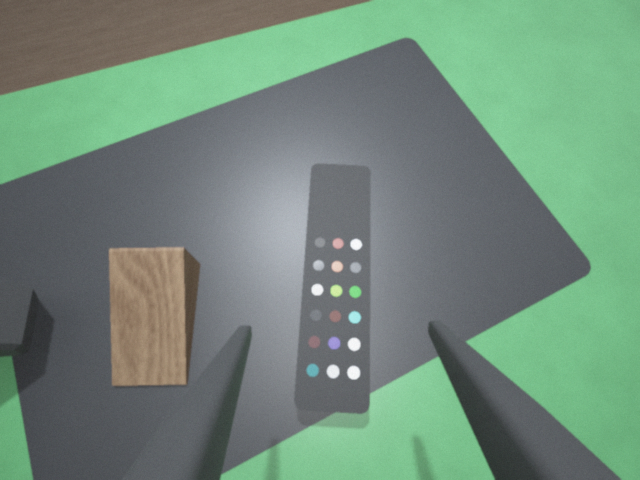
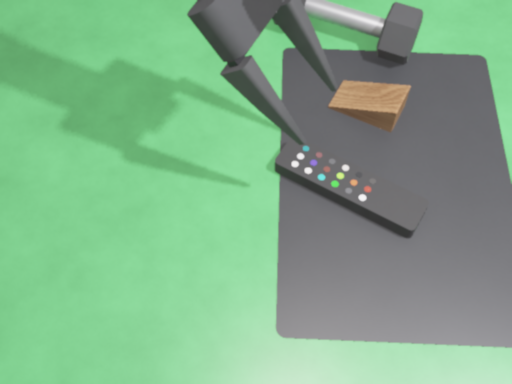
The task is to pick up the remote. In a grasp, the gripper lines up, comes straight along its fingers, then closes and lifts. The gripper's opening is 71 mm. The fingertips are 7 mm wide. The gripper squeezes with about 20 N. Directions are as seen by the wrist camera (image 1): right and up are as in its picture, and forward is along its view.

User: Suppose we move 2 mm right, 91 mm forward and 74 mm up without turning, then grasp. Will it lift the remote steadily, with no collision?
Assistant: No.
